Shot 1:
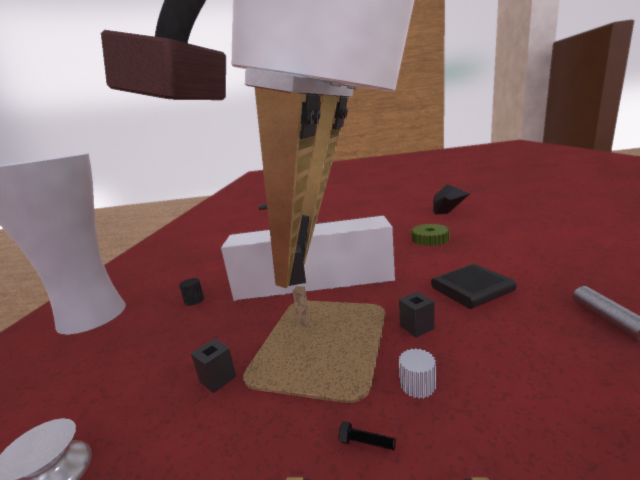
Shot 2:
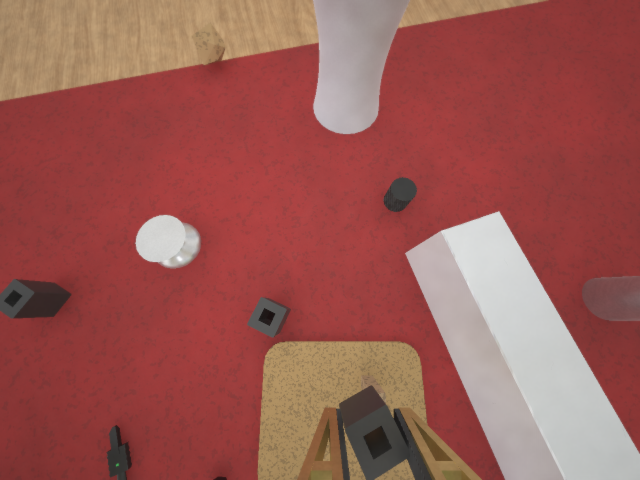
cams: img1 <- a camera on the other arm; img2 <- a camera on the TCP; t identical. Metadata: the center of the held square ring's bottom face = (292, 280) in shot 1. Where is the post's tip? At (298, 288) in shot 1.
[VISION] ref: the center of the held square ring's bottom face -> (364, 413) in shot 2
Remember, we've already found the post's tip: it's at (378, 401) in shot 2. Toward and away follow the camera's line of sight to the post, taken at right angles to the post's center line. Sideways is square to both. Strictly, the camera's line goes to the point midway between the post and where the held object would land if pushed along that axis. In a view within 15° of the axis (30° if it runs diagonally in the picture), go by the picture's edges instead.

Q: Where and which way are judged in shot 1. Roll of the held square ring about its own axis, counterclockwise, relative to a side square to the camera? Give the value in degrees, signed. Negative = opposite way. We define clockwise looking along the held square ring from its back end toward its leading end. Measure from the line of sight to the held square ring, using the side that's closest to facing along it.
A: 1
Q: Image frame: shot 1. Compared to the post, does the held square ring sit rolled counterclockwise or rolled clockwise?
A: counterclockwise
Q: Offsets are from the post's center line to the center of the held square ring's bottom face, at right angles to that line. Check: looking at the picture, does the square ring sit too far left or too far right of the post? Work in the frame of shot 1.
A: Too far left
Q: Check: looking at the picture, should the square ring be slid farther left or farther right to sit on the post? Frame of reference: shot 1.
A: Farther right
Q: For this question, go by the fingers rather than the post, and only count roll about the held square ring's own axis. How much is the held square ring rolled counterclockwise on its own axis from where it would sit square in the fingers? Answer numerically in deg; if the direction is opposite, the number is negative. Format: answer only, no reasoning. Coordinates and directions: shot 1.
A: 26
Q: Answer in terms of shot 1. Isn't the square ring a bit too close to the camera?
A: Yes
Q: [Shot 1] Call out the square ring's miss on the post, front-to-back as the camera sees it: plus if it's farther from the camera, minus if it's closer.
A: -7.8 mm
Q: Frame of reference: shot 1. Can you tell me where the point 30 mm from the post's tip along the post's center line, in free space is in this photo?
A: (291, 246)
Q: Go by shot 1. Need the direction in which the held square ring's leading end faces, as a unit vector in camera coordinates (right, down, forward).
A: [0.11, 0.94, 0.32]
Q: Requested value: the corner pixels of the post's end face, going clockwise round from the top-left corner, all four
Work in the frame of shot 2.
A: (371, 393), (385, 393), (386, 409), (372, 409)
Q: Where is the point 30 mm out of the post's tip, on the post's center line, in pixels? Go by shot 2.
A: (401, 438)
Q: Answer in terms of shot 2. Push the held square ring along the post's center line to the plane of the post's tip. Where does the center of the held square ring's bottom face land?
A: (360, 403)
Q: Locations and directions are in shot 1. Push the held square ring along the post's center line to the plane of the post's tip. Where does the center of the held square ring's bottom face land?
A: (295, 295)
